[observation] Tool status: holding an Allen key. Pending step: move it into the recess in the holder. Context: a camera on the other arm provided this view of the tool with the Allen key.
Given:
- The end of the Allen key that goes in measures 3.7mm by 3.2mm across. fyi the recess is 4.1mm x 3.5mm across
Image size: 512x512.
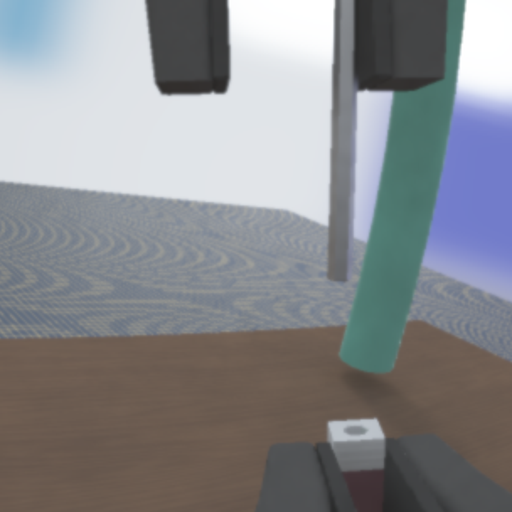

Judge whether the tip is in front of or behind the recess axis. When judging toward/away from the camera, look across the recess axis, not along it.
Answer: in front
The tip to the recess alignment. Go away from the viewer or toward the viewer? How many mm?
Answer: 3 mm away
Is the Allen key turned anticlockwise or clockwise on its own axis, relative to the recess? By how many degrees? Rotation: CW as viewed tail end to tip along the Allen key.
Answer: Can't tell exactly from this view: somewhere between 17 deg clockwise and 15 deg anticlockwise. I'd look again from closer, or from another side.
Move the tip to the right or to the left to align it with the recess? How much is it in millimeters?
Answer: 3 mm right
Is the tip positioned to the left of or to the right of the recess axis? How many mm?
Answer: 3 mm left
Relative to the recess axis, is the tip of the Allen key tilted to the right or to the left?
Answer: left
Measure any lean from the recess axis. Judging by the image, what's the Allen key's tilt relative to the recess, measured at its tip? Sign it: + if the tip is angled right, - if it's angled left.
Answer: -2°
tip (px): (339, 279)
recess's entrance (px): (355, 429)
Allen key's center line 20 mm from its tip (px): (343, 142)
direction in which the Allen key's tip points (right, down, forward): [-0.02, 0.99, 0.12]
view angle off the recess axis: 64 deg
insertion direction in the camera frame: [0.02, 0.99, 0.13]
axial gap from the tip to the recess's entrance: 26 mm
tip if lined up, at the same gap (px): (357, 274)
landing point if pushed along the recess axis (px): (339, 437)
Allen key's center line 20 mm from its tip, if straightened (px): (338, 142)
